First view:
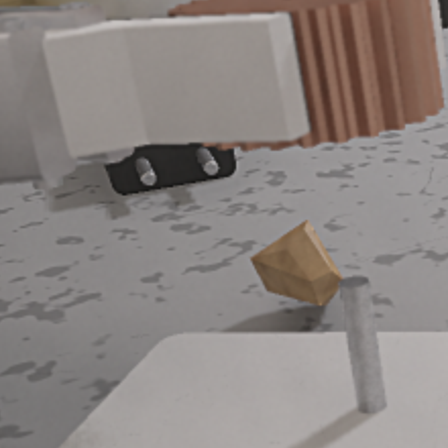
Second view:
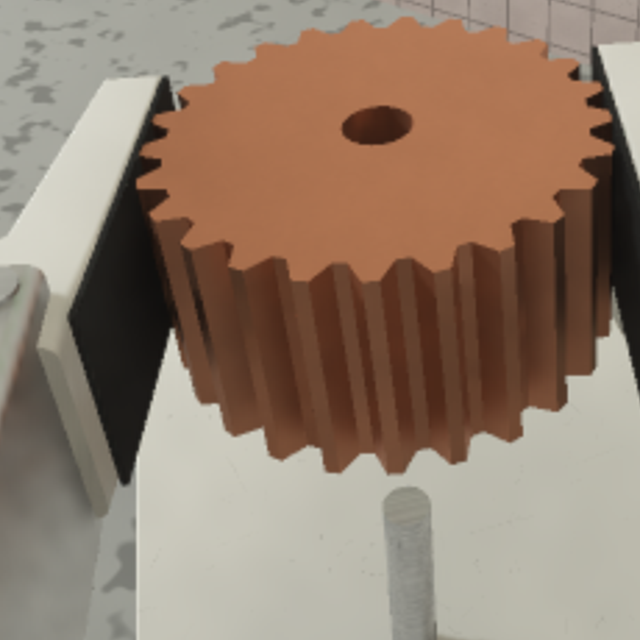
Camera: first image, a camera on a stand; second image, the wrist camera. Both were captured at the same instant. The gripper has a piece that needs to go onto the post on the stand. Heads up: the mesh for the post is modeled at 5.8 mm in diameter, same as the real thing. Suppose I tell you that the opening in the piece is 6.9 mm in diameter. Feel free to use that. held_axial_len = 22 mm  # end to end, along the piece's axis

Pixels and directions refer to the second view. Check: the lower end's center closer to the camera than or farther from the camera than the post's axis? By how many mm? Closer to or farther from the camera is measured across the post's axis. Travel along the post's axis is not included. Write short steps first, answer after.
The second view: lower end at (397, 300), post at (406, 505)
The first view: lower end at (320, 119), post at (353, 281)
Let g be the gap along the axis, d the offset away from the second view's camera, and s the offset to the right in the second view
s ≈ 0.4 mm
In the second view it looks 20.1 mm out along the axis: 0.66 g + 0.75 d = 20.1
In the first view it looks 30.0 mm out along the axis: 0.93 g - 0.18 d - 0.33 s = 30.0
Solving: g = 32.1 mm, d = -1.5 mm
Answer: closer, 1.5 mm
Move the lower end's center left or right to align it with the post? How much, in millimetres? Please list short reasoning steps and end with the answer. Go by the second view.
Lower end at (397, 300), post at (406, 505)
Gap along the axis ≈ 32.2 mm
Pushed straight on, it lands at (410, 515)
Its miss has a component of 3.1 px right
Scale that way ≈ 8.39 px/mm
Offset = 3.1 / 8.39 = 0.4 mm
Answer: left, 0.4 mm
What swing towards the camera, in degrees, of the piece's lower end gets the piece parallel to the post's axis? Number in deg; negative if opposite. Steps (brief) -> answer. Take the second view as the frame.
If it were straight, the piece would be seen about 51° from end-on
It's seen about 49° from end-on
Its top leans 51 - 49 = 2° closer to the camera, so its lower end points farther from the camera
Answer: 2
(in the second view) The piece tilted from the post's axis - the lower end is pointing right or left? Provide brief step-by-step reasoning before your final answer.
Lower end at (397, 300)
20 mm back along its center line: (379, 142)
If it were straight, that would be at (388, 137)
The difference has a component of 9.0 px left
At about 10.41 px/mm, that's 9.0 / 10.41 = 0.9 mm
Its top leans asin(0.9 / 20) = 3° that way, so its lower end points right
Answer: right
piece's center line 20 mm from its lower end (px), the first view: (301, 7)
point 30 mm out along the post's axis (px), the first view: (331, 130)
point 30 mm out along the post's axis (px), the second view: (394, 308)
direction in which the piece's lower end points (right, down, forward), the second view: [0.05, 0.86, 0.51]
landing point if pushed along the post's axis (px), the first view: (345, 282)
